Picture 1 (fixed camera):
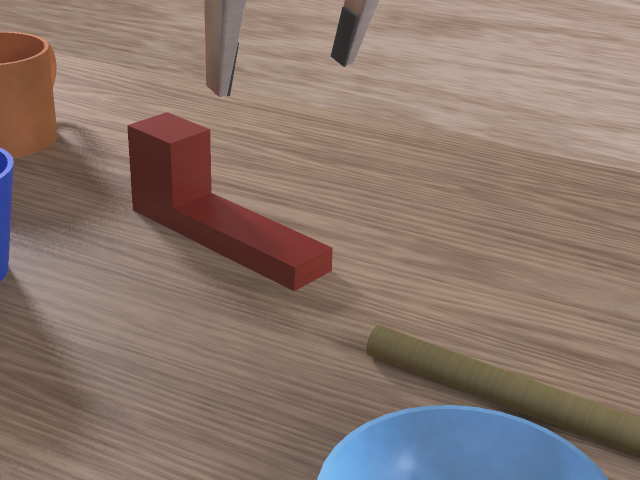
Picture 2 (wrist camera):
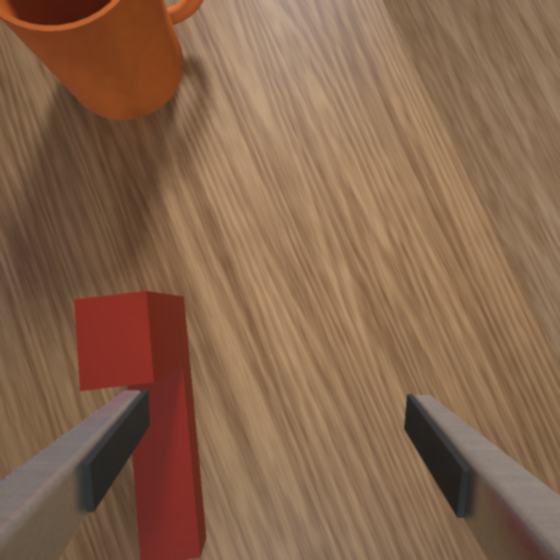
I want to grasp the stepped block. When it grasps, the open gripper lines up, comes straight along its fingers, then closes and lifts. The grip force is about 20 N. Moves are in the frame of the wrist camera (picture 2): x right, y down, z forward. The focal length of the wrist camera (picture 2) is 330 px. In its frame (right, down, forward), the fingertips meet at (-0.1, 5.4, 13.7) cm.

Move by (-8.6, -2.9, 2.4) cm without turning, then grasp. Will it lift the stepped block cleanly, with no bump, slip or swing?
No
